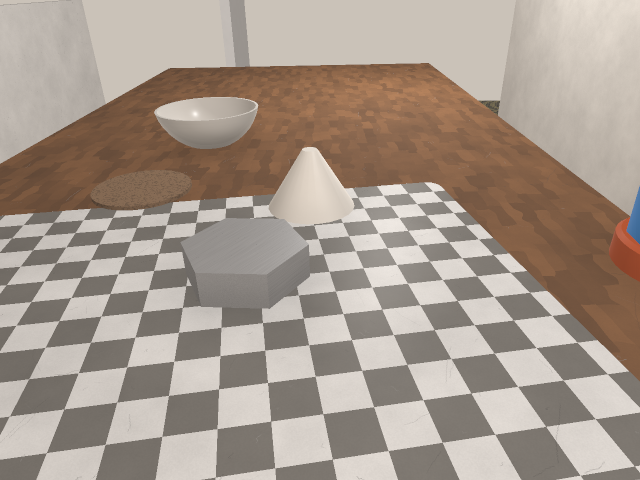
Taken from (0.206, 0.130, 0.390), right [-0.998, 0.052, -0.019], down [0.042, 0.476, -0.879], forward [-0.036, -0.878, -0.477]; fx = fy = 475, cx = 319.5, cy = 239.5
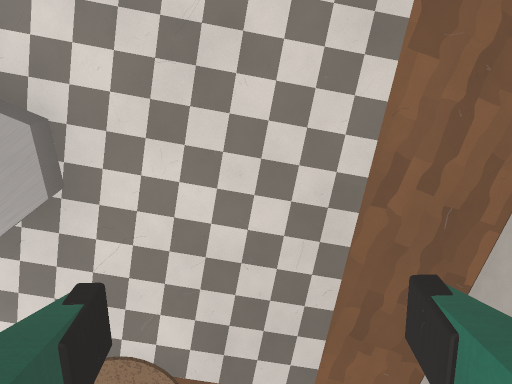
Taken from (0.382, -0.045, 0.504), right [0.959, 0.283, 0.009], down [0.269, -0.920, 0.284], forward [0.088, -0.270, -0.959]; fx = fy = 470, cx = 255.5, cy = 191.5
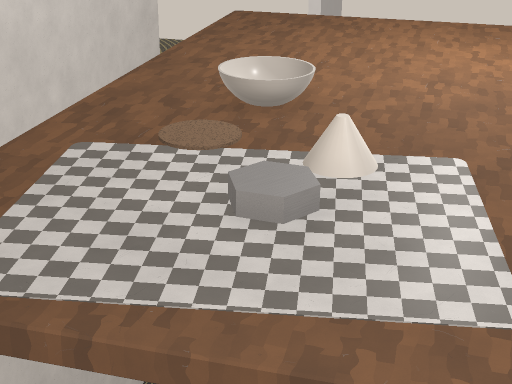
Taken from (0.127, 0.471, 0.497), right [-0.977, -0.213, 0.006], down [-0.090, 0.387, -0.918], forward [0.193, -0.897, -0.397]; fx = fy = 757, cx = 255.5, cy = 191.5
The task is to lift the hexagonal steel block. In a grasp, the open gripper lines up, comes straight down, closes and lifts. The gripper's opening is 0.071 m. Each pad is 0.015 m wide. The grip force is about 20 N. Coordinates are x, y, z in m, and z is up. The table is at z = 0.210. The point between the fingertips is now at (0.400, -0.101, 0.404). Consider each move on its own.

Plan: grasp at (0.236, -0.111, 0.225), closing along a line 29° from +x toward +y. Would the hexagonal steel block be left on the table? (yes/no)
yes

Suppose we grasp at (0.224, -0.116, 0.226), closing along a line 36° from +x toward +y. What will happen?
It slips out as the fingers close.
